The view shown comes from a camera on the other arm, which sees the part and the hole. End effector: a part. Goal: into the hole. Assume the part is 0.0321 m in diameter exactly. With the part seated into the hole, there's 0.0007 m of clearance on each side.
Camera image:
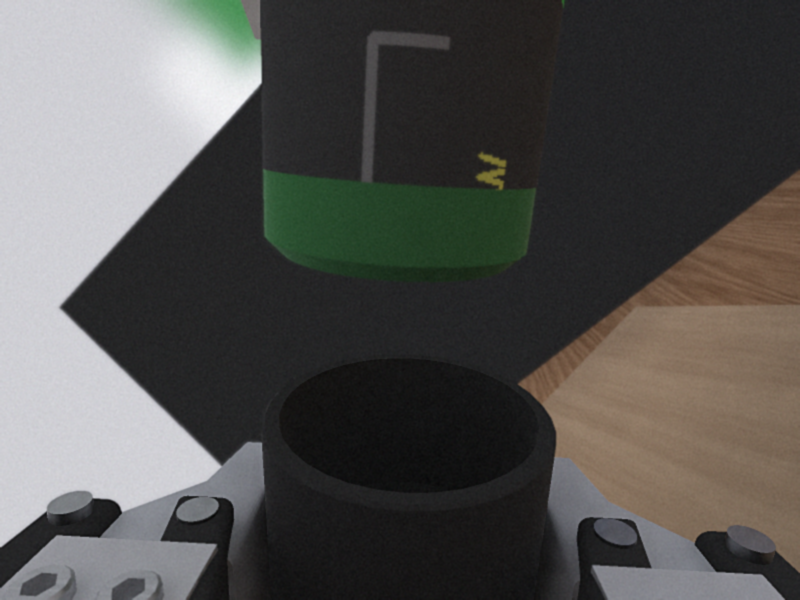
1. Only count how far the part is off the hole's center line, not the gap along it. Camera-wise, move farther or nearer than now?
Nearer
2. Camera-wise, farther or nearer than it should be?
Farther
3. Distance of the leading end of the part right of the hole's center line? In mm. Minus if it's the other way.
-2
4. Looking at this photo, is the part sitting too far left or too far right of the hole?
It's sitting too far left.
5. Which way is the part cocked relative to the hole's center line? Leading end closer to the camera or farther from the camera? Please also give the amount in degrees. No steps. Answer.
0 degrees
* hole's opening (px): (408, 409)
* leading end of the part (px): (395, 253)
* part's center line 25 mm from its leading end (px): (409, 32)
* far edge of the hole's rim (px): (408, 358)
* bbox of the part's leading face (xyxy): [283, 233, 507, 282]
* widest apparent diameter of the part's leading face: 225 px
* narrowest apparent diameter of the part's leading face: 46 px
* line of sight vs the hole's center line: 61 degrees
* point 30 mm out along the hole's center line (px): (418, 174)
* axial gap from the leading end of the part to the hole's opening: 20 mm
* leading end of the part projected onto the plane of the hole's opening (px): (391, 395)
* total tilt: 2 degrees
